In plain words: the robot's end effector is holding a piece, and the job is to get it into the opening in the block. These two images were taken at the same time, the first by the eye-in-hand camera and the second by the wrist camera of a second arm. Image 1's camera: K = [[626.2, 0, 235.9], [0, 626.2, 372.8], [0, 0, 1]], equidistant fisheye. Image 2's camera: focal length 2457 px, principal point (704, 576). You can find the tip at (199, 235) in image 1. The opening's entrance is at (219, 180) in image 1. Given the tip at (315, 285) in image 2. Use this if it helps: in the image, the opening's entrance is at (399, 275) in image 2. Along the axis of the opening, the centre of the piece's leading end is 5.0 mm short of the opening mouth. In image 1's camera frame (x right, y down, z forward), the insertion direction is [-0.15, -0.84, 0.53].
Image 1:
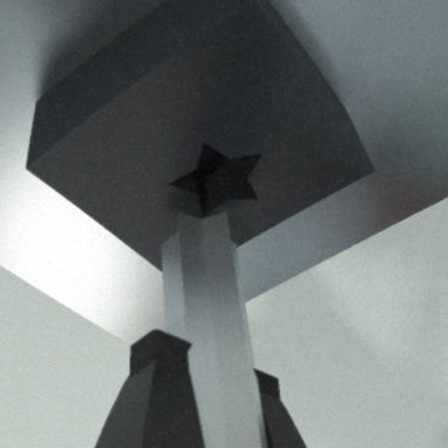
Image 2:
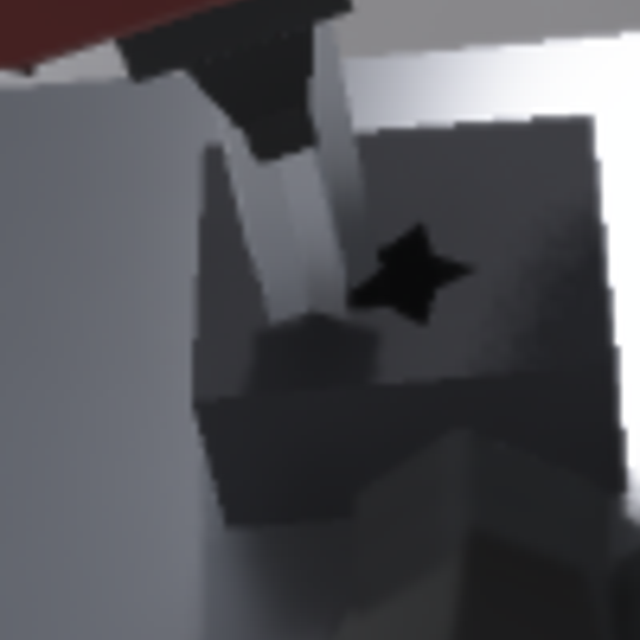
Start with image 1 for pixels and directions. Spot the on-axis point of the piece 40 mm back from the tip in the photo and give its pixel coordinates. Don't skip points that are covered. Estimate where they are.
(217, 400)

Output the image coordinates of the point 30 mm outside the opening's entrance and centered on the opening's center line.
(242, 292)

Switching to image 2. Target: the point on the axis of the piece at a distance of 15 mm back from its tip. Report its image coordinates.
(295, 192)

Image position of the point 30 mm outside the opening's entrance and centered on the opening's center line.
(367, 92)

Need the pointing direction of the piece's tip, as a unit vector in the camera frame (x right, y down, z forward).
[0.05, 0.66, 0.75]

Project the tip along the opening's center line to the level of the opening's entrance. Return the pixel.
(321, 314)

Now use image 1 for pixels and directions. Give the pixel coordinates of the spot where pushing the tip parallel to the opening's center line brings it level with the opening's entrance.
(197, 219)

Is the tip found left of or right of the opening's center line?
left

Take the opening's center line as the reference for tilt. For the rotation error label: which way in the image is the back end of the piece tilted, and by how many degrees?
Left, 2.0°

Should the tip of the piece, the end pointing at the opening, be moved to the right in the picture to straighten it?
No

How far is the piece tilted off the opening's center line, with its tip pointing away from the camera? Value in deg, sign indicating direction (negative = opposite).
1.9

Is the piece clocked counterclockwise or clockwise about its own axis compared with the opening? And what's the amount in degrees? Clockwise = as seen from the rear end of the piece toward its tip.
counterclockwise, 13.4 degrees

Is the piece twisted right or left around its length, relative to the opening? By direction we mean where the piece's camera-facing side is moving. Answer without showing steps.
left

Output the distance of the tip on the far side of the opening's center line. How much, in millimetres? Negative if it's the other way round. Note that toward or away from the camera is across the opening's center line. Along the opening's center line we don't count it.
10

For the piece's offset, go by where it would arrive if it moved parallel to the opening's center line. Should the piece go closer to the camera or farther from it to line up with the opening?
Closer
